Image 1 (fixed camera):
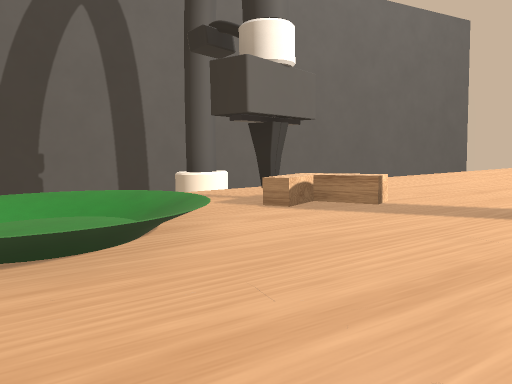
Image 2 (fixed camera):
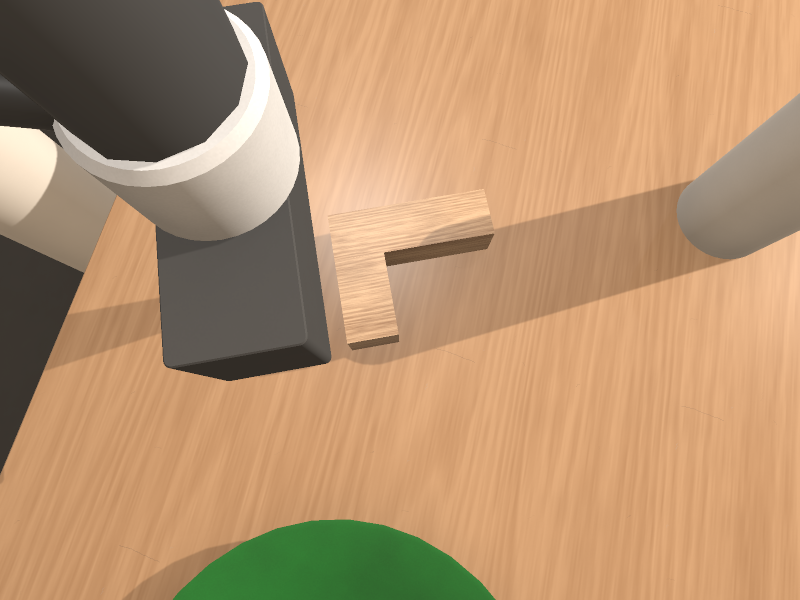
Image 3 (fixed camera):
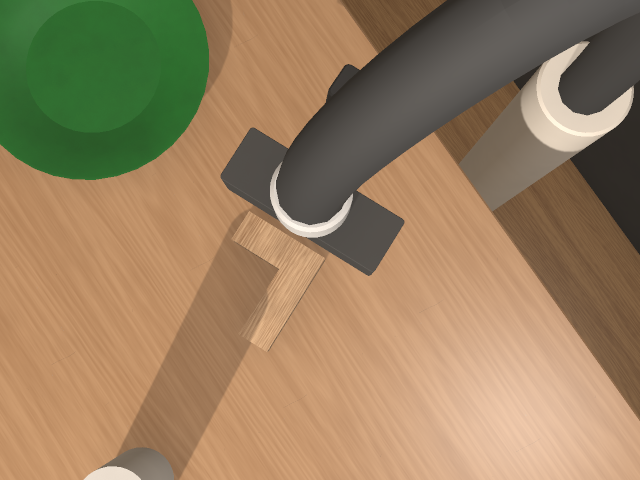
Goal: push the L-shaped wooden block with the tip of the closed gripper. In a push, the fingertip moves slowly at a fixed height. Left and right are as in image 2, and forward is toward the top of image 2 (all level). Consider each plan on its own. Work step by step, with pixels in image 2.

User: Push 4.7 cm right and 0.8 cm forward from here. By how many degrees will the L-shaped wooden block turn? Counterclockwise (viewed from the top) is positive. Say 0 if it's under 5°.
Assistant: Center of mass: (396, 256)
Path: (297, 274) to (372, 261)
The line of the push goes through the center of mass.
That leaves almost no lever to turn it.
Answer: 0

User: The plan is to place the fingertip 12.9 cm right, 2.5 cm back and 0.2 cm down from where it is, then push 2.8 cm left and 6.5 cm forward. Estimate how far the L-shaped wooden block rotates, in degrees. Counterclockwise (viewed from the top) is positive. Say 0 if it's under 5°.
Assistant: Center of mass: (396, 256)
Path: (504, 312) to (455, 215)
Looking along the push, its line passes 4.7 cm right of the center of mass.
Pushing on the right turns it counterclockwise.
Answer: 27

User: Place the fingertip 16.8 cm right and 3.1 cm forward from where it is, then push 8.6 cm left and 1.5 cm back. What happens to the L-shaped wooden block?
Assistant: Center of mass: (396, 256)
Path: (561, 227) to (427, 250)
Looking along the push, its line passes 0.1 cm right of the center of mass.
That leaves almost no lever to turn it.
Answer: It slides along with almost no turn.

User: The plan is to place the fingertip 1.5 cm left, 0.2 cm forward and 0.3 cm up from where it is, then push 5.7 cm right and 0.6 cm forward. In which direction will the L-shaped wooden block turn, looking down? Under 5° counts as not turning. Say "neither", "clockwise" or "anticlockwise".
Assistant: Center of mass: (396, 256)
Path: (272, 270) to (363, 260)
Looking along the push, its line passes 0.1 cm right of the center of mass.
That leaves almost no lever to turn it.
Answer: neither

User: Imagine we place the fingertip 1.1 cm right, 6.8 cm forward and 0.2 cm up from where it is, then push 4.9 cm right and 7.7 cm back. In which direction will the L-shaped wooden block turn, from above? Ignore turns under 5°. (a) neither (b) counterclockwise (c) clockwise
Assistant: Center of mass: (396, 256)
Path: (318, 174) to (392, 287)
Looking along the push, its line passes 1.3 cm right of the center of mass.
Pushing on the right turns it counterclockwise.
Answer: b
